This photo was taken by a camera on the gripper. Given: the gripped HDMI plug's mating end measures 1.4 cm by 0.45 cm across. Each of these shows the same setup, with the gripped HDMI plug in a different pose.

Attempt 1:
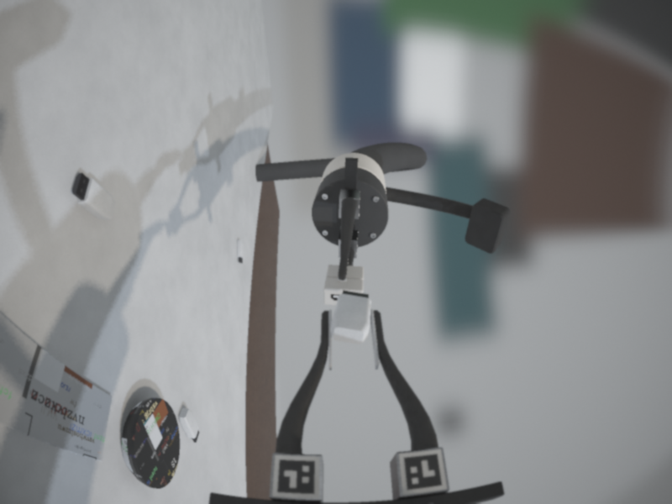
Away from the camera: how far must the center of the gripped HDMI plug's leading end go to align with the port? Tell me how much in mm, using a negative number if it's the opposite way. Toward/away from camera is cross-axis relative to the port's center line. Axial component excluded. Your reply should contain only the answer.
+8.8

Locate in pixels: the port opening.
[343, 298]

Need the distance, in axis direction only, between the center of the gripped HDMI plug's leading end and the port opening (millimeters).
7.0 mm

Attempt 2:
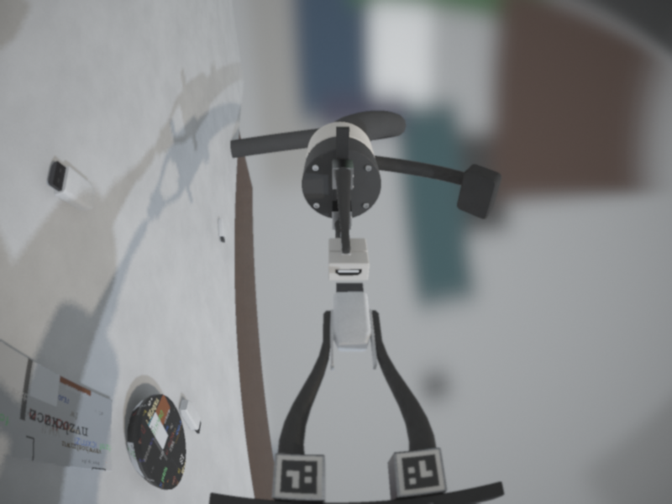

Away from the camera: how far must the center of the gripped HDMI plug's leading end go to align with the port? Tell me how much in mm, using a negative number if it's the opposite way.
0.0

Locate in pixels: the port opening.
[348, 272]

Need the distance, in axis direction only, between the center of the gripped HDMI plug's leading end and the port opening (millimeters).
10.1 mm

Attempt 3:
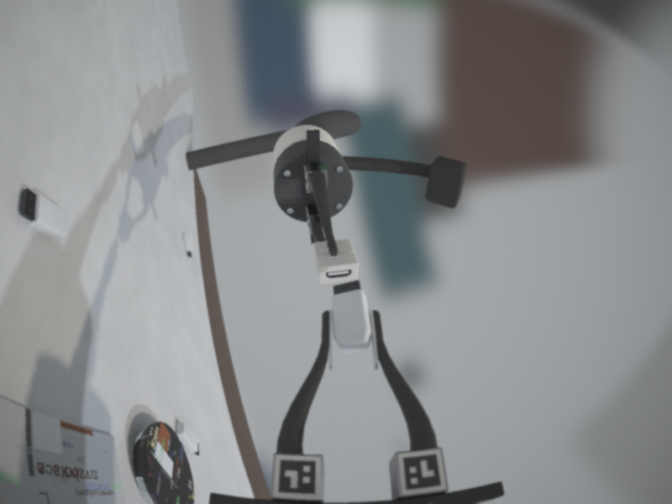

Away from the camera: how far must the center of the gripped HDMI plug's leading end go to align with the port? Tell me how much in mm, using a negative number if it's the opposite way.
+1.8

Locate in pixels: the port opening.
[338, 274]

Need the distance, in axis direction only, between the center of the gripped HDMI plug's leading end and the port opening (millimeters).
11.4 mm

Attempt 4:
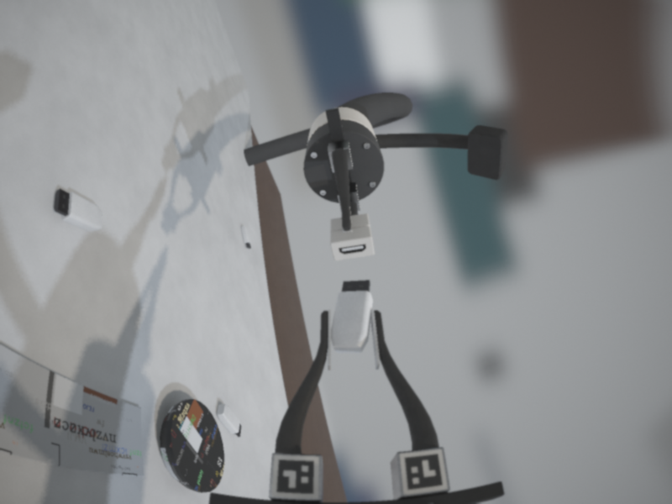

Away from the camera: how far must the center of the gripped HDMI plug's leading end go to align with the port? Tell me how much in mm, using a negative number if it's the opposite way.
-10.6

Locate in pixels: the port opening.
[352, 249]

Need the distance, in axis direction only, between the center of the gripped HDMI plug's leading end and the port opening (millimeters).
14.5 mm

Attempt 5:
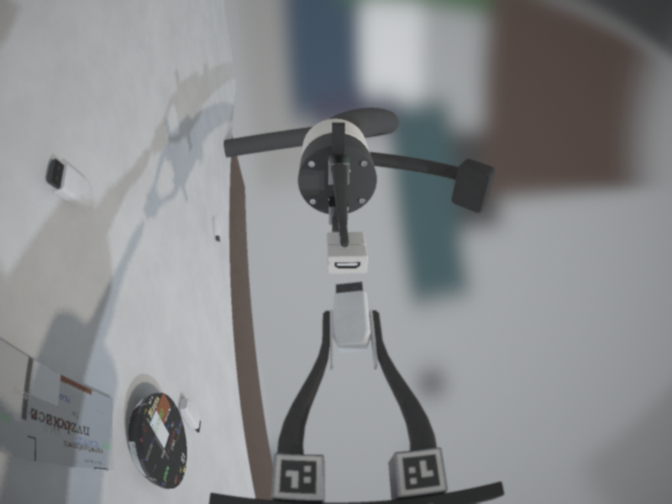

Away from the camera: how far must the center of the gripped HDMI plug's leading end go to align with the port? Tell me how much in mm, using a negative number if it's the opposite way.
-1.6

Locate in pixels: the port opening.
[347, 265]

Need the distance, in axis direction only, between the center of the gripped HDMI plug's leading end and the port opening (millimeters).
13.9 mm

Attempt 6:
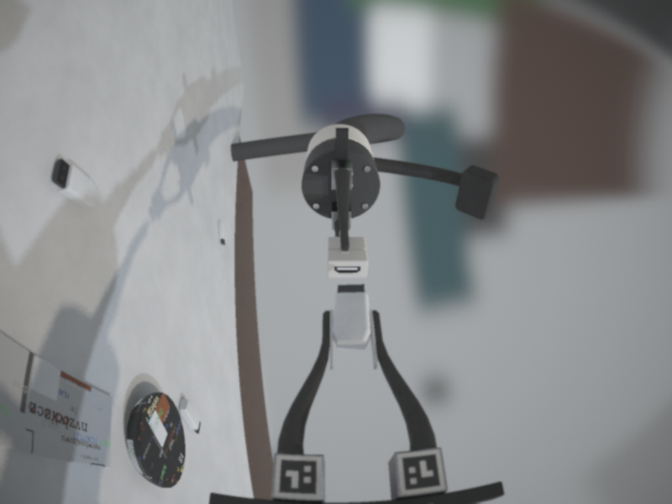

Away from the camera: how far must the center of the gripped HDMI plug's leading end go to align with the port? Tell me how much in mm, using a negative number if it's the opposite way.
-1.1

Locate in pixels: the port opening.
[347, 269]

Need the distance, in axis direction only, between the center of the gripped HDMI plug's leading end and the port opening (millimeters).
12.8 mm

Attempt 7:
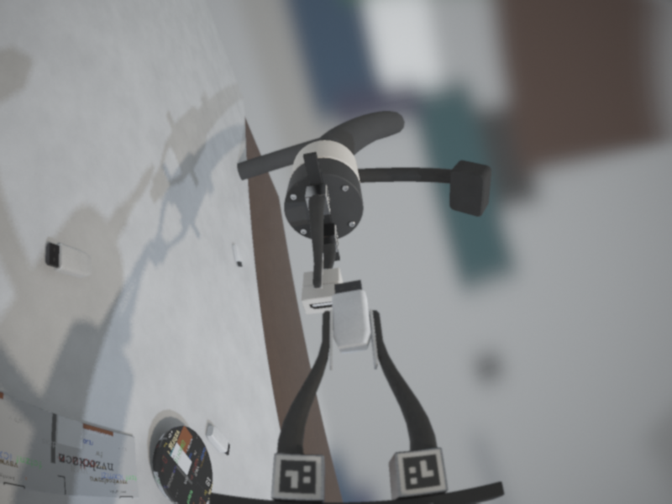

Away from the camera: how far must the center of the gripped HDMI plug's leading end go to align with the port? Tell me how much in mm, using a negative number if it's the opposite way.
+17.0

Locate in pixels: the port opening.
[322, 305]

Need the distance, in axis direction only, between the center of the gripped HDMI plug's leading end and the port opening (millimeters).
0.3 mm

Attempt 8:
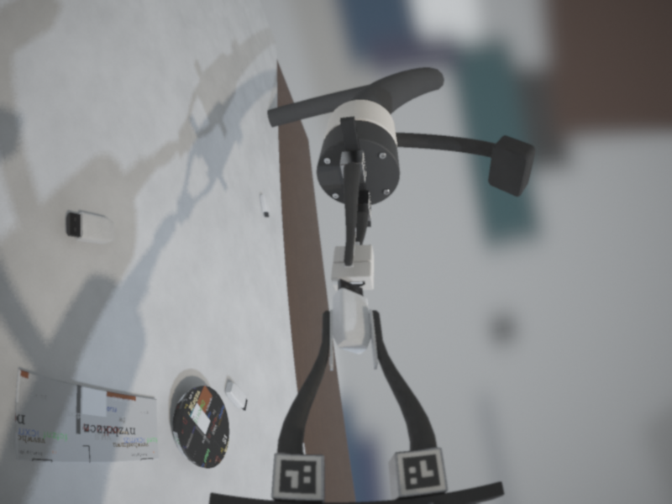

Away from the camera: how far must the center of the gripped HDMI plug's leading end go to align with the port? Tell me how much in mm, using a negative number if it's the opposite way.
+5.6

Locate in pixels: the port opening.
[352, 284]

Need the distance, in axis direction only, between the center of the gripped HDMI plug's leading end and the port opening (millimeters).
4.9 mm
